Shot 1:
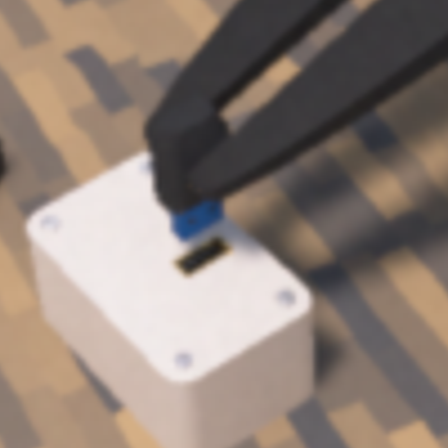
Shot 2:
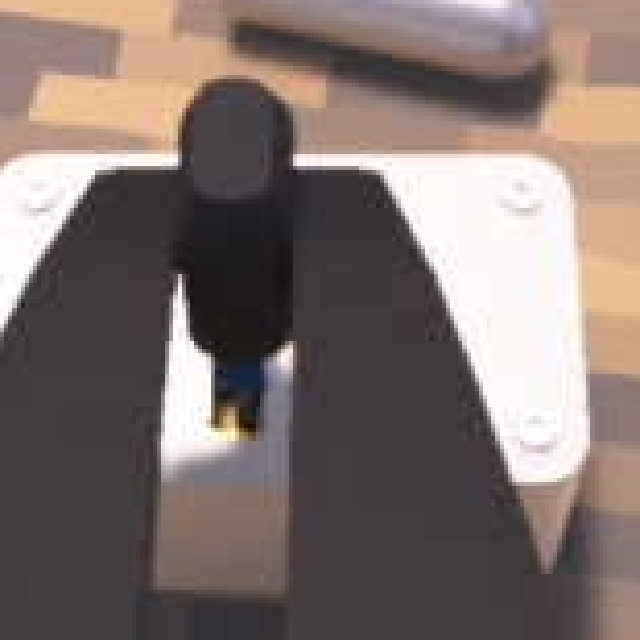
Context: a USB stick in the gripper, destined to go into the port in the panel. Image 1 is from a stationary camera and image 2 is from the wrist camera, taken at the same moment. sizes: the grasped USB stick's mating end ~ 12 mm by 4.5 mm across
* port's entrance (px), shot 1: [202, 256]
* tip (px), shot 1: [197, 226]
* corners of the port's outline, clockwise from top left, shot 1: [173, 263], [218, 236], [231, 249], [186, 276]
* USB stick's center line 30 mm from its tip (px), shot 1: [188, 131]
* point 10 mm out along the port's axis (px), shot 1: [199, 226]
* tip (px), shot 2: [246, 339]
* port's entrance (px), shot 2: [234, 375]
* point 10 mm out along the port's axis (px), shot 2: [230, 328]
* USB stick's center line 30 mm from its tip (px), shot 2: [234, 170]
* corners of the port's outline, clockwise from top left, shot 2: [210, 320], [260, 320], [258, 431], [207, 431]
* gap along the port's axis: 8.5 mm
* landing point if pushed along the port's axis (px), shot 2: [249, 379]
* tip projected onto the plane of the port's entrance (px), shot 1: [200, 251]
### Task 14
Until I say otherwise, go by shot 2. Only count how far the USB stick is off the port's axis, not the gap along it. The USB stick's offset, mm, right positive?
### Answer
1.5 mm
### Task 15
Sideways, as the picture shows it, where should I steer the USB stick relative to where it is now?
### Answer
Further left
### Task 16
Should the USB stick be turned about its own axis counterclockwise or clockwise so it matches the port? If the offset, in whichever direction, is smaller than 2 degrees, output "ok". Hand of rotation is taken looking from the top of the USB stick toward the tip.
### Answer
ok
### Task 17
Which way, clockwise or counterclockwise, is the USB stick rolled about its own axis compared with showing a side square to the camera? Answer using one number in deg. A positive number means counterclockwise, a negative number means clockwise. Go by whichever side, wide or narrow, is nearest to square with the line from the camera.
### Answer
-5.0
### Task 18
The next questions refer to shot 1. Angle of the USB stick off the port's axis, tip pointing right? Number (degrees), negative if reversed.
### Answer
0.0
